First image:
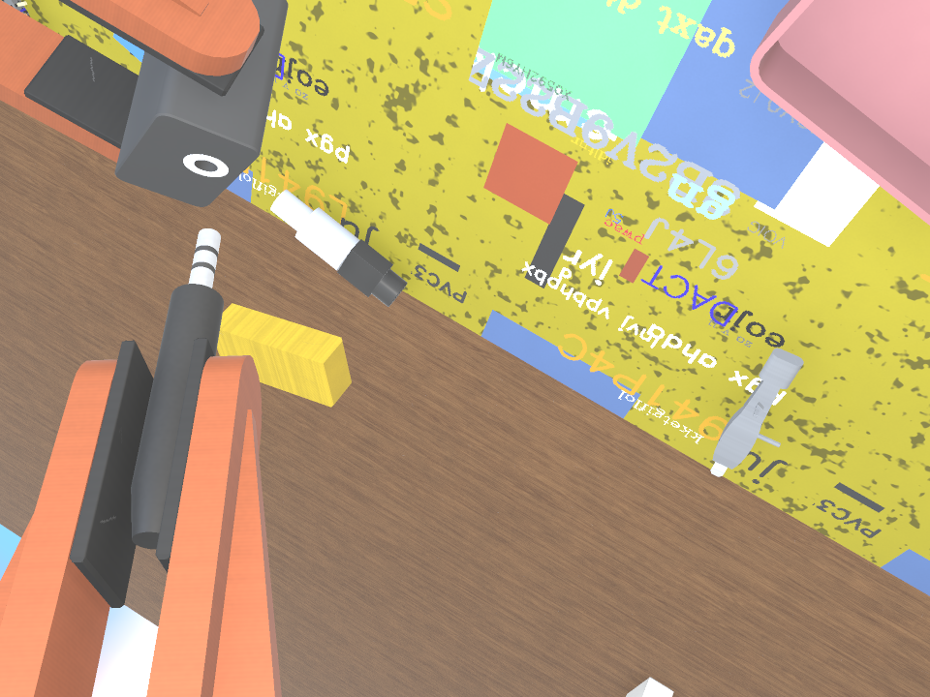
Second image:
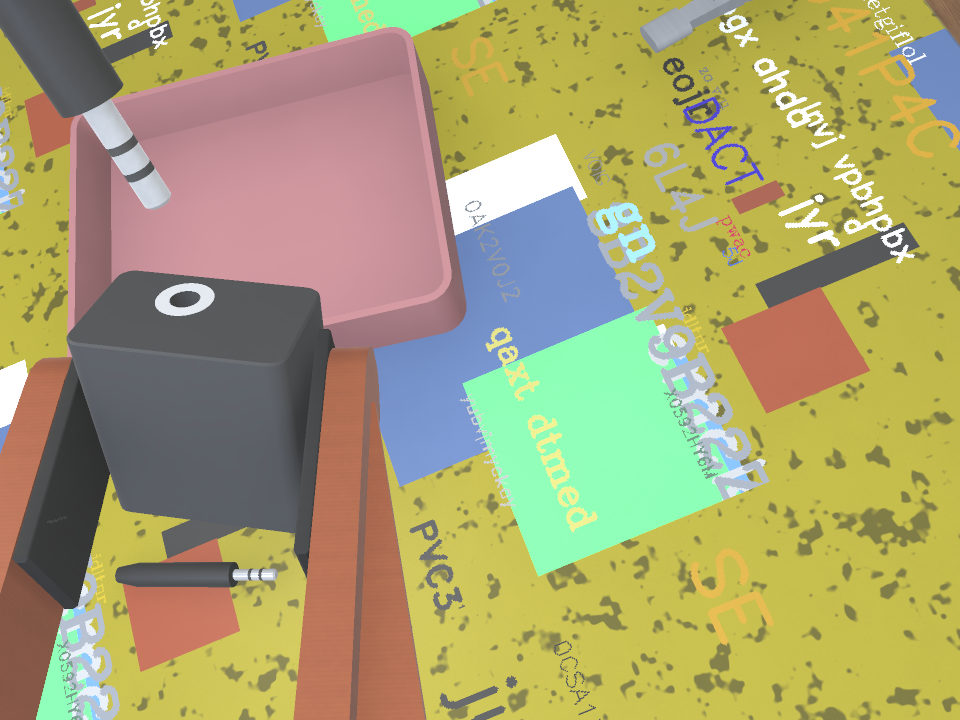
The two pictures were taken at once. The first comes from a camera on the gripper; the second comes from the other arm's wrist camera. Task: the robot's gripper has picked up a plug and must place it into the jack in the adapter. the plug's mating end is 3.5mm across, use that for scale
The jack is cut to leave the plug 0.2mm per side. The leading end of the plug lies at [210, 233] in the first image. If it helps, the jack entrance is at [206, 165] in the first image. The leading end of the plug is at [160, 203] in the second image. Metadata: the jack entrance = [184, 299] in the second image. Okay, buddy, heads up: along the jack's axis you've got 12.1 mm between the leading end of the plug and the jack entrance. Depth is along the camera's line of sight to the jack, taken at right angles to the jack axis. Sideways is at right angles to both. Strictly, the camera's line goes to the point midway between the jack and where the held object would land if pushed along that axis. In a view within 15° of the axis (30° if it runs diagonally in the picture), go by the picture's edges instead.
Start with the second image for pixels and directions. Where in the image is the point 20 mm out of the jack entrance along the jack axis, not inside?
[152, 152]
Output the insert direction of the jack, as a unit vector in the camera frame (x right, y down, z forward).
[-0.01, 0.79, 0.62]
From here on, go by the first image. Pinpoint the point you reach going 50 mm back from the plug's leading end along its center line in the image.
[157, 518]
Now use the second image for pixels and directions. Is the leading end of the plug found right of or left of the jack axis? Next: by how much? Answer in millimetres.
Left, 0.4 mm
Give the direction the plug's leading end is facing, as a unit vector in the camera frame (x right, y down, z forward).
[0.34, 0.73, 0.60]
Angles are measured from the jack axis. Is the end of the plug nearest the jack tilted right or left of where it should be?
right
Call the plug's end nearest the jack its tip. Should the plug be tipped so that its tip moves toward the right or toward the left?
Its tip should move toward the left.
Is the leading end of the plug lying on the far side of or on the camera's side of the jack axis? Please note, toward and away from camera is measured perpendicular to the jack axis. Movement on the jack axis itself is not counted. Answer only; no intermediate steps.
Far side
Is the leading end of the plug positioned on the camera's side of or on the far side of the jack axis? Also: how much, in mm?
Far side, 3.0 mm
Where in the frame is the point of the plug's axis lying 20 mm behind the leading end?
[59, 49]
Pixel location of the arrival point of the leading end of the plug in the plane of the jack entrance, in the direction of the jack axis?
[179, 287]
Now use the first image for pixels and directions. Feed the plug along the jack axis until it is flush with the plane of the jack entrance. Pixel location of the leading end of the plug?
[223, 166]
